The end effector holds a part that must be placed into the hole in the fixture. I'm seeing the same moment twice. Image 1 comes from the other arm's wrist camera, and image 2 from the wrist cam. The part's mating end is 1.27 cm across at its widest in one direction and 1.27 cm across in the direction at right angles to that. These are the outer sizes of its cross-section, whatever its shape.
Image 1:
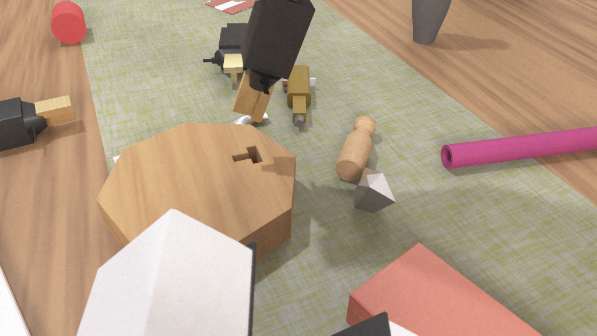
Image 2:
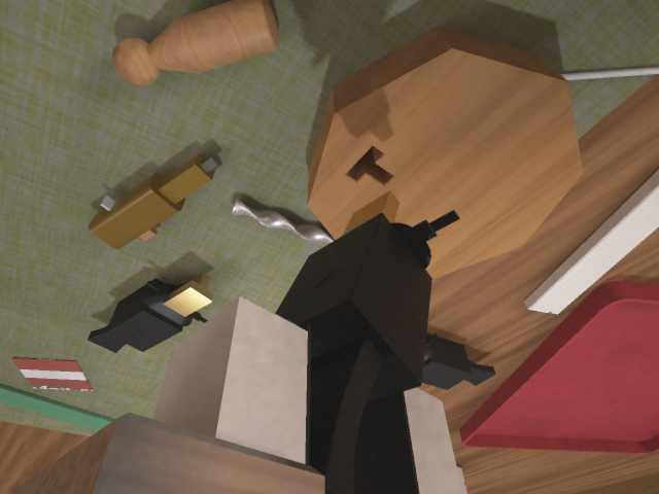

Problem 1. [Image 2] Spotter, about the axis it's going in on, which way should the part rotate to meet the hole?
Counterclockwise
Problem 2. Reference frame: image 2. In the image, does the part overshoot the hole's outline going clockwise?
Yes.
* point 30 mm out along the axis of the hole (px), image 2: [385, 233]
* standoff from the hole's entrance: 26.1 mm
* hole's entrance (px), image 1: [246, 155]
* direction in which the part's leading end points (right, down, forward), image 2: [0.26, -0.50, 0.82]
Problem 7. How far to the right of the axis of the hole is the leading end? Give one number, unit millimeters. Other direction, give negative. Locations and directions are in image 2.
0.8
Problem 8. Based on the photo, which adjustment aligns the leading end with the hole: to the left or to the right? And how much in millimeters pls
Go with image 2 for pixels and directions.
0.8 mm left
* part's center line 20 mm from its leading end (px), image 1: [259, 73]
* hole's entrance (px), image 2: [374, 171]
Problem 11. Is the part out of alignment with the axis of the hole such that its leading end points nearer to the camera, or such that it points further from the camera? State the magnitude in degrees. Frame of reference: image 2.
17° further
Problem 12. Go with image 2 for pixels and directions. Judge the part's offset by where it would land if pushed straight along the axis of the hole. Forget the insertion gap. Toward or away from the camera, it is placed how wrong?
Too much toward the camera
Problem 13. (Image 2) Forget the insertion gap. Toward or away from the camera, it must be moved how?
Away from the camera
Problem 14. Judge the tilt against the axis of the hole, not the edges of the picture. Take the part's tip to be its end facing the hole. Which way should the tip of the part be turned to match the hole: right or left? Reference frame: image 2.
Left
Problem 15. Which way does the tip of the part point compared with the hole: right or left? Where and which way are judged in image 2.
Right
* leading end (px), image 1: [246, 112]
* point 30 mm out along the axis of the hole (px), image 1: [242, 103]
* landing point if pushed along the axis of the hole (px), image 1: [249, 157]
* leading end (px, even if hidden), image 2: [385, 218]
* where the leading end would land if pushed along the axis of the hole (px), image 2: [375, 165]
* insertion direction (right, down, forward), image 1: [-0.01, 0.76, 0.64]
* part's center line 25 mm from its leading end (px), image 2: [368, 267]
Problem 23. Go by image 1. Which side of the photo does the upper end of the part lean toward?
The right.
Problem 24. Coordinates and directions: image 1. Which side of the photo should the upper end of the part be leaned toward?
The left.
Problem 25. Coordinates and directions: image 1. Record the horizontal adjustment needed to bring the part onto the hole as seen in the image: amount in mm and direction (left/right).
1.5 mm left
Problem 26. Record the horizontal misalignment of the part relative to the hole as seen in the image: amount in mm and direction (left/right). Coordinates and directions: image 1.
1.5 mm right
